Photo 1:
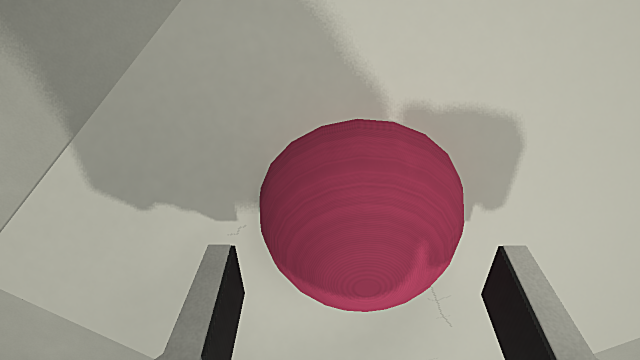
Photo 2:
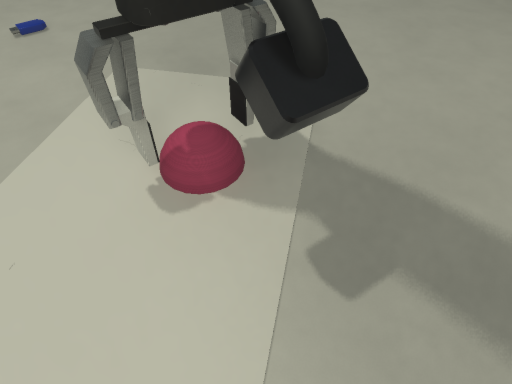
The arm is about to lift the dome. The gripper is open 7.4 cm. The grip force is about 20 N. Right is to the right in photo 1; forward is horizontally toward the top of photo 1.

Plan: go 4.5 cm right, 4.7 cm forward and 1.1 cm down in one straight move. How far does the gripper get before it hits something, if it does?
About 1.9 cm
